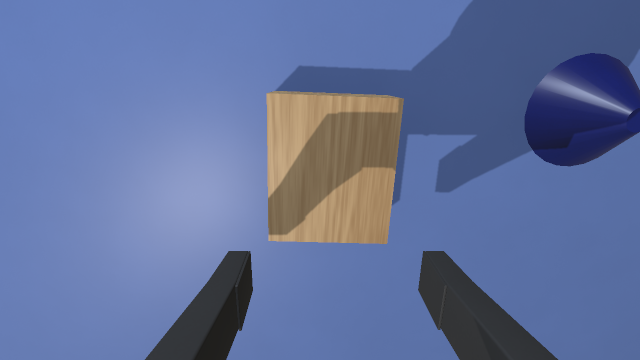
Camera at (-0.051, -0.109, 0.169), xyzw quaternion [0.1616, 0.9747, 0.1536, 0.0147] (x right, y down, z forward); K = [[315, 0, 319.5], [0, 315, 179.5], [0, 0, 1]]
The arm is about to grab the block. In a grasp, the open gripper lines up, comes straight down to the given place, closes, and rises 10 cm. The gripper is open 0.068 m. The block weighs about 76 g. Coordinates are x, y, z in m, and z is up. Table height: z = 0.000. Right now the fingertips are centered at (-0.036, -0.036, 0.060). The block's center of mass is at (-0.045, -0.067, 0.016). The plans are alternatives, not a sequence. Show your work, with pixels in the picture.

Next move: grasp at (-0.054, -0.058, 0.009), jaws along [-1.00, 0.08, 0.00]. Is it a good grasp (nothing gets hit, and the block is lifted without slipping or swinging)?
Open fingertips: (287, 186) and (412, 156)
Their height above the table: 0.009 m
Way in: a finger hits the block at (287, 219).
Answer: No.

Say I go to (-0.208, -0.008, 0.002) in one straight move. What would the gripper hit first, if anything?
Path of the gripper's tip: (336, 271) to (636, 164)
Height above the table: 0.060 m to 0.002 m
After 0.168 m, a finger hits the cone at (561, 154).
Answer: The cone
